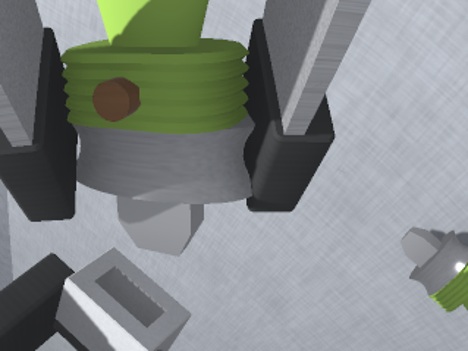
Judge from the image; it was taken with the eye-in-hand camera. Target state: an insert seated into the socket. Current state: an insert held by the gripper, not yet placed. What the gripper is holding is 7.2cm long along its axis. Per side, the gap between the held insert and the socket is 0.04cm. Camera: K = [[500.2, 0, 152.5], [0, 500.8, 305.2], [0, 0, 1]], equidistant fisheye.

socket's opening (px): (130, 295)
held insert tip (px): (161, 247)
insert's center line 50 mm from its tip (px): (151, 10)
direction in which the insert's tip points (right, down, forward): [0.04, 0.80, 0.60]
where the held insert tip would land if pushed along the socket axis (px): (139, 294)

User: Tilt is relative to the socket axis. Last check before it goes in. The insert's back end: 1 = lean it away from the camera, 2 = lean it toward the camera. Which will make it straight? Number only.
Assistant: 2

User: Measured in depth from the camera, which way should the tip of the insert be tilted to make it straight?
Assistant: Away from the camera

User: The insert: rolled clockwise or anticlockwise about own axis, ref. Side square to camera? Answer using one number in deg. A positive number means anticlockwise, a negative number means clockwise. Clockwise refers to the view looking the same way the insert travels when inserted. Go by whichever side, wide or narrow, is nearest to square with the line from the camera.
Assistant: -27

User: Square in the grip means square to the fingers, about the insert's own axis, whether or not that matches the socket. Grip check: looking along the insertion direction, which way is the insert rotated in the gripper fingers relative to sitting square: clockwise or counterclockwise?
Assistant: Clockwise

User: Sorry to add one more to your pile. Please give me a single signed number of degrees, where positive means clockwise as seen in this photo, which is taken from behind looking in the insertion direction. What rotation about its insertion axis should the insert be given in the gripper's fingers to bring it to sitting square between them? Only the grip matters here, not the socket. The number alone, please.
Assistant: -27

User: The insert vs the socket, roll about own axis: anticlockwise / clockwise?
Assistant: anticlockwise

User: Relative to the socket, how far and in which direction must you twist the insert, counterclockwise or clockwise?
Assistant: Twist it 10° clockwise.

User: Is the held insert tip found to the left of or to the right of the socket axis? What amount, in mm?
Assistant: right, 1.8 mm

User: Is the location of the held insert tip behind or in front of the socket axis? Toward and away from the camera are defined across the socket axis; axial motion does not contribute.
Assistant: behind
